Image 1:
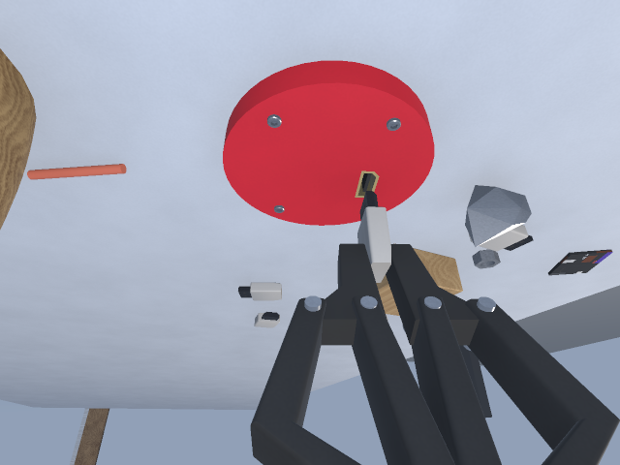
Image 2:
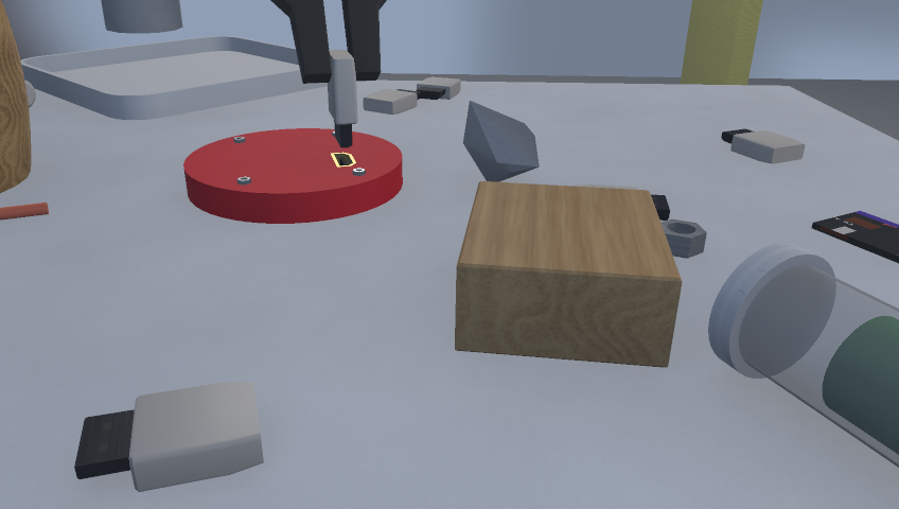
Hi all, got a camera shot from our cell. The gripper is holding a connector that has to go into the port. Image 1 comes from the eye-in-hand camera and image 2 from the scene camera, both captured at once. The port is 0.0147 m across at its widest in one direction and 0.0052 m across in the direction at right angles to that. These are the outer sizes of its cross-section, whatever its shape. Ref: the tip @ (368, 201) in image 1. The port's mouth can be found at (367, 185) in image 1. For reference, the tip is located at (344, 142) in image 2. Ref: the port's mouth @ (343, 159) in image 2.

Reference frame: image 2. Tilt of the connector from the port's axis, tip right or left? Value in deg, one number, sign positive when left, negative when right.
0

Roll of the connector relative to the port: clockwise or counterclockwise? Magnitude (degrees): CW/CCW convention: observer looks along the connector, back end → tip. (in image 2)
0°

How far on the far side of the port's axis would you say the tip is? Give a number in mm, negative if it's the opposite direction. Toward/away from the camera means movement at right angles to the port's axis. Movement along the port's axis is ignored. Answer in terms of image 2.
-1.6
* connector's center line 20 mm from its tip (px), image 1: (373, 246)
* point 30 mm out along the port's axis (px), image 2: (339, 76)
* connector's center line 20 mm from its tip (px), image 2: (341, 86)
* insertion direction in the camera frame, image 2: [-0.01, 0.91, 0.42]
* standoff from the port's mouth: 6.8 mm
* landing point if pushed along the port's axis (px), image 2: (344, 160)
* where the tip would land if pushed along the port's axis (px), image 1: (366, 187)

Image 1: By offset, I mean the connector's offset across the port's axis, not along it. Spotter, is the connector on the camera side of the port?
No

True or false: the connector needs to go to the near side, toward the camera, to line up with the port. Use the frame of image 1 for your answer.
True
